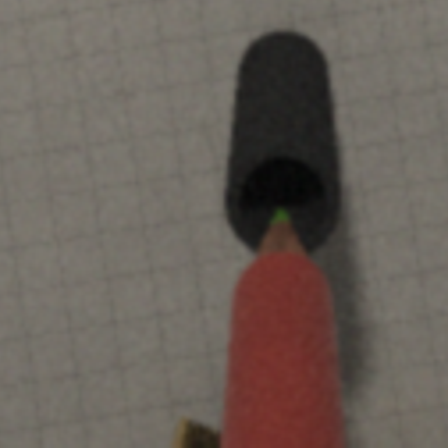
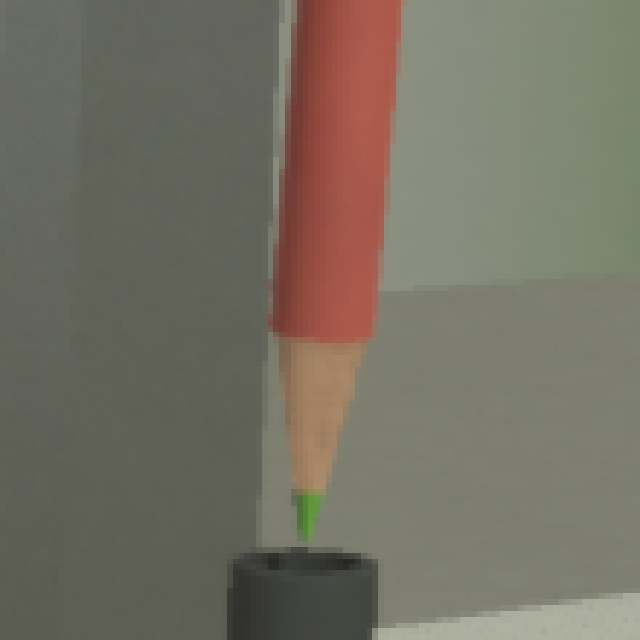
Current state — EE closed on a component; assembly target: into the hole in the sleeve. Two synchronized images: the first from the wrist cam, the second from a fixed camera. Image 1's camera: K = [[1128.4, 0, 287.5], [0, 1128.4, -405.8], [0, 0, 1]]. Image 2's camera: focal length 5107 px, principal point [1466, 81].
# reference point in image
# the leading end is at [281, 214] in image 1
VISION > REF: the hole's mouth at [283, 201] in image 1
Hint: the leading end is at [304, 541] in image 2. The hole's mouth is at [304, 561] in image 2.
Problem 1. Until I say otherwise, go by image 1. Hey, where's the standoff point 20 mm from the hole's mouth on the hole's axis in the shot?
[282, 271]

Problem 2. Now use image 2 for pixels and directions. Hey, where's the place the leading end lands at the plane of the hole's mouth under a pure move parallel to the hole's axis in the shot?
[303, 560]

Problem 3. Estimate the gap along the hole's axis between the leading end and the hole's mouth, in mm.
2.6 mm

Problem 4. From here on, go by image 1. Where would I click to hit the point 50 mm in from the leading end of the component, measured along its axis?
[283, 398]

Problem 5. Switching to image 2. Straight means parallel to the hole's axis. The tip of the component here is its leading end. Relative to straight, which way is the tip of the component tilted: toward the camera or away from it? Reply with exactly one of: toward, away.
away

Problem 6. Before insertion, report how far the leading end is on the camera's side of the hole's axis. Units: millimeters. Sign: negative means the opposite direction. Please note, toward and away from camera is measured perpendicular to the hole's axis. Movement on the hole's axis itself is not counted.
-0.8

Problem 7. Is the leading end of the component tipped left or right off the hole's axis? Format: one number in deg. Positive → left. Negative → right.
2

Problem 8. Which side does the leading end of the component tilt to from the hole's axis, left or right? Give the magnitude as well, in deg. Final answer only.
left, 2°

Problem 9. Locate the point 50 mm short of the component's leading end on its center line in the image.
[335, 170]

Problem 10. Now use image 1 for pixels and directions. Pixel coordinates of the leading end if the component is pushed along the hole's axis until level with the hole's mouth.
[281, 206]

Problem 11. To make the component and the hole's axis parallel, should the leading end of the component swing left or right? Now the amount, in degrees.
0°
